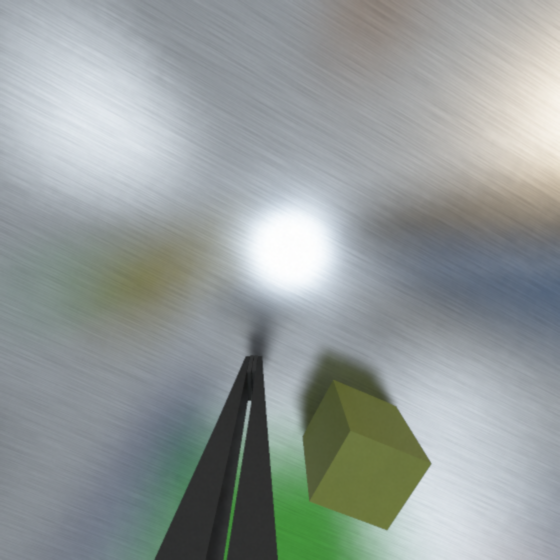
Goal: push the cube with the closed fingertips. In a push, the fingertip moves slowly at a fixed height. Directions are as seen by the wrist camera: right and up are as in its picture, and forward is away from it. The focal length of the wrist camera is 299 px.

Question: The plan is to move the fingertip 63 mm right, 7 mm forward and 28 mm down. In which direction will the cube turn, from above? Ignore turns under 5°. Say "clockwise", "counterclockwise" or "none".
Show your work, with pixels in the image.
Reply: The push goes from [254, 368] to [365, 414].
In the image, it goes mostly right.
The center of mass is at [357, 448]. Projected to the push's height, it's at [351, 429].
The push's line passes above the center of mass.
Pushing right, above the center of mass, turns it clockwise.
Answer: clockwise

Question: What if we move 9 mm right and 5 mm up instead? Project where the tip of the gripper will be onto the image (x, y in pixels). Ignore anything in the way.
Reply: [271, 359]
